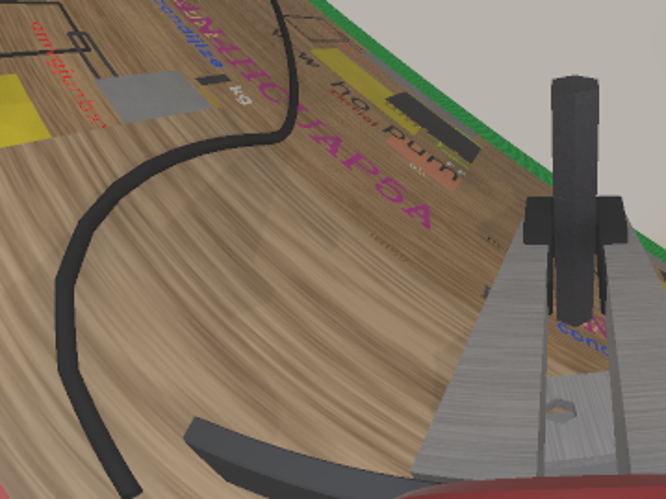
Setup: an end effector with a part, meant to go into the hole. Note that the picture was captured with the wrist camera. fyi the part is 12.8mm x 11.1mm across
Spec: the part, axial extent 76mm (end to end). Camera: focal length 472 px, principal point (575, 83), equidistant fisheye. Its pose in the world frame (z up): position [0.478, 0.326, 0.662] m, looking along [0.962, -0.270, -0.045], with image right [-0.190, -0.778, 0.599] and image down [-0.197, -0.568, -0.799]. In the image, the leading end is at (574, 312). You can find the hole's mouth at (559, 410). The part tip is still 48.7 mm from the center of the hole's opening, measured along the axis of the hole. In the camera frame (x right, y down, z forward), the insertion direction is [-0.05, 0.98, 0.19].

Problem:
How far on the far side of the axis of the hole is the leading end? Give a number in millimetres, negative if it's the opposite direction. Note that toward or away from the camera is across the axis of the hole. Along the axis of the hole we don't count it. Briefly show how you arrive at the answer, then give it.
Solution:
Leading end at (574, 312), hole at (559, 410)
Gap along the axis ≈ 48.7 mm
Pushed straight in, it lands at (568, 408)
Its miss has a component of 3.0 px farther from the camera
Scale that way ≈ 1.94 px/mm
Offset = 3.0 / 1.94 = 1.5 mm
=> +1.5
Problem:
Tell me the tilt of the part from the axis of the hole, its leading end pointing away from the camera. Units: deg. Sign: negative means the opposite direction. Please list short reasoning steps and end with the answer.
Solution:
Leading end at (574, 312)
50 mm back along its center line: (574, 180)
If it were straight, that would be at (583, 167)
The difference has a component of 10.4 px closer to the camera
At about 1.41 px/mm, that's 10.4 / 1.41 = 7.4 mm
Its rear end leans asin(7.4 / 50) = 9° that way, so its leading end points farther from the camera
=> +9
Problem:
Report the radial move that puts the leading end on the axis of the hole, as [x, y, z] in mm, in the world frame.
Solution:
[-0.8, 2.8, -1.9]
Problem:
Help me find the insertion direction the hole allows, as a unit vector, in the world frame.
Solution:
[0.00, -0.57, -0.82]
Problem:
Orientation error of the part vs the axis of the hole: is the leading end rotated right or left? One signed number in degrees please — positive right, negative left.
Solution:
+2
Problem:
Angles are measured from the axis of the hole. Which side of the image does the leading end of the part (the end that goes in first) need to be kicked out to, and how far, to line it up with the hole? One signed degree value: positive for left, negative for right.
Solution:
2°
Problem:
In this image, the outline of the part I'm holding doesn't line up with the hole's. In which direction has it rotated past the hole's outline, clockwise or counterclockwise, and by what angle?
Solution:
Clockwise, 10°.
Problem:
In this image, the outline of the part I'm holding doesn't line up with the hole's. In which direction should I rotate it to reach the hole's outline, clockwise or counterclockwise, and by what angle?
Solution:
Counterclockwise, 10°.
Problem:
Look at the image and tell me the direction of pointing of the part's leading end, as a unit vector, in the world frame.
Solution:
[0.14, -0.62, -0.77]
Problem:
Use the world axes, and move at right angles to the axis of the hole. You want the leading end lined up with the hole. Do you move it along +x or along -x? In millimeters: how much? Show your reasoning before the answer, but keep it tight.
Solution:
Move right ≈ -3.1 mm, along [-0.21, -0.80, 0.56]
Move farther from the camera ≈ -1.5 mm, along [0.98, -0.17, 0.12]
x: -3.1 × -0.21 + -1.5 × 0.98 = -0.8 mm
=> 0.8 mm -x
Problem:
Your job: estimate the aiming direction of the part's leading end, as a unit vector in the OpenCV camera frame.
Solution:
[0.00, 0.94, 0.33]
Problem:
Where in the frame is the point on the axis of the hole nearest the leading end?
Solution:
(564, 315)
